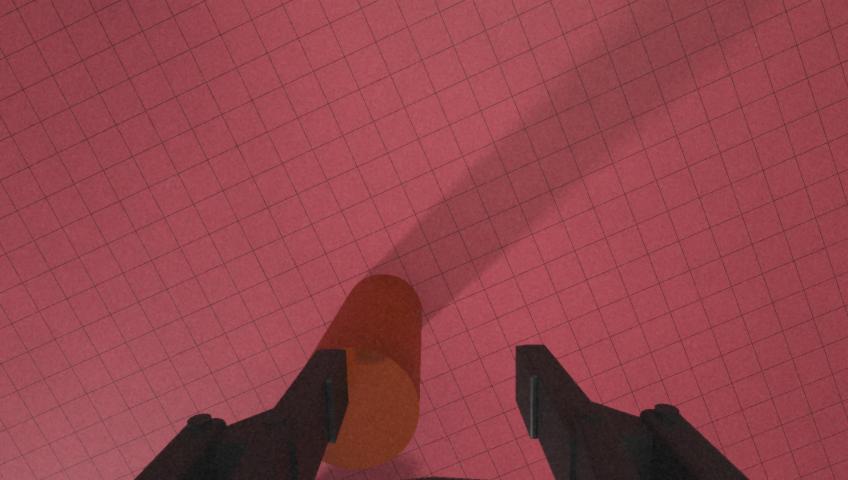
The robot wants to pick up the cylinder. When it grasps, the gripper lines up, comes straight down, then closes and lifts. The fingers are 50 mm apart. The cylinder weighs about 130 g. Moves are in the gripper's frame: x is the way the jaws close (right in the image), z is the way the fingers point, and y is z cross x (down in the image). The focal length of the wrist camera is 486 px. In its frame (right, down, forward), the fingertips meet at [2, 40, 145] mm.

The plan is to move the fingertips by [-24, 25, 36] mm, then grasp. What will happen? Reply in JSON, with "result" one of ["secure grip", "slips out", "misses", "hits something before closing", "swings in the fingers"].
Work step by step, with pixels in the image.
Open fingertips: [301, 400] and [433, 397]
Their height above the table: 75 mm
Way in: clear.
The fingers overlap it by 30 mm from their tips.
Width at the pads: 40 mm
Once gripped, the pads press on it about 10° from head-on.
Weight: about 130 g
Center of mass: [372, 348], 12 mm horizontally from the middle of where it's gripped
The pads can hold that.
Answer: {"result": "secure grip"}

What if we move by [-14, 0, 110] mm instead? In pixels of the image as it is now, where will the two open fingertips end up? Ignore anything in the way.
[355, 287] and [450, 285]

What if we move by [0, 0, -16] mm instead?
[338, 400] and [525, 396]

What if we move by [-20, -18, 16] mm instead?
[291, 304] and [445, 300]

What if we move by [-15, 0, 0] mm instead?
[298, 377] and [465, 373]

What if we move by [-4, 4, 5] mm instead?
[337, 380] and [499, 376]

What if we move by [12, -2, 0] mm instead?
[386, 370] and [554, 366]

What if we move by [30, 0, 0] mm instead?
[449, 374] and [617, 370]
